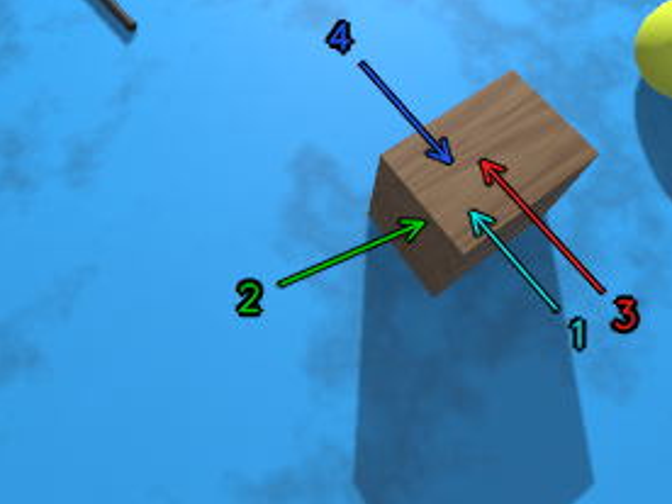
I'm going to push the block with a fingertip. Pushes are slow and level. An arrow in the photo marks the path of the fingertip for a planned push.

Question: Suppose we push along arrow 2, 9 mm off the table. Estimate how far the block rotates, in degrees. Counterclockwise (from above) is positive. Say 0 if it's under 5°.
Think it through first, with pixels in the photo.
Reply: The push goes from (280, 284) to (422, 222).
In the photo, it goes mostly right.
The center of mass is at (471, 186). Projected to the push's height, it's at (461, 206).
The push's line passes through the center of mass.
Pushing right, through the center of mass, slides it with almost no turn.
Answer: 0
